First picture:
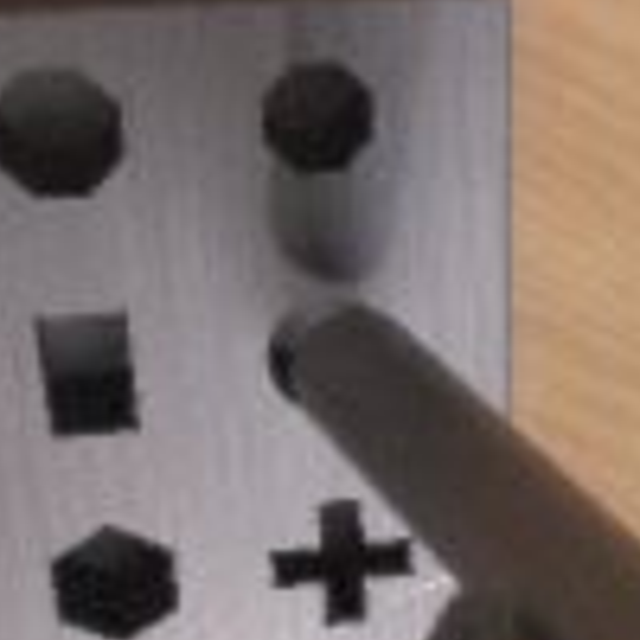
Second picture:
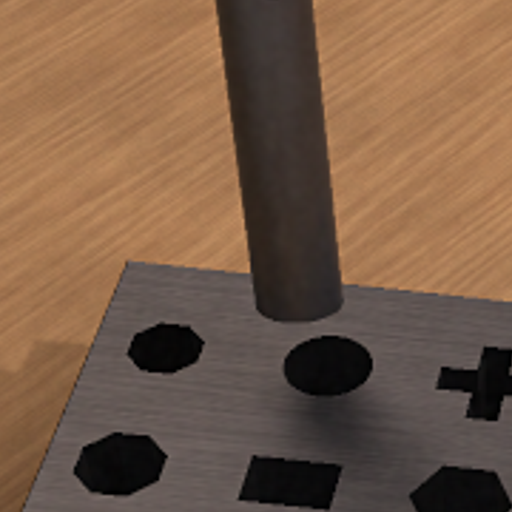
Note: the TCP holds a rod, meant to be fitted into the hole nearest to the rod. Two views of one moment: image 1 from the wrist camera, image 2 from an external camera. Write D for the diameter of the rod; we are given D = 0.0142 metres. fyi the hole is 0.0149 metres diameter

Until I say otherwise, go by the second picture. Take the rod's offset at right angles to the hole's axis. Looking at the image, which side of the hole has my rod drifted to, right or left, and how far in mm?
Left, 3 mm
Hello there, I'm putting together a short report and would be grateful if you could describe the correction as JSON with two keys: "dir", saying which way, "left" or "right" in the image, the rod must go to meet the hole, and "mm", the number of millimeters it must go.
{"dir": "right", "mm": 3}
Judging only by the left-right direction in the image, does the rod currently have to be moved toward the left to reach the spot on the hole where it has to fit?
No
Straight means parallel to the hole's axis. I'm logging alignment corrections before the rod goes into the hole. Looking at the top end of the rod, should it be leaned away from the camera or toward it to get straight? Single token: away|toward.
toward
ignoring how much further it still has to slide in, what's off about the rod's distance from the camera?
it's too far
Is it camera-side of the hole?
No.
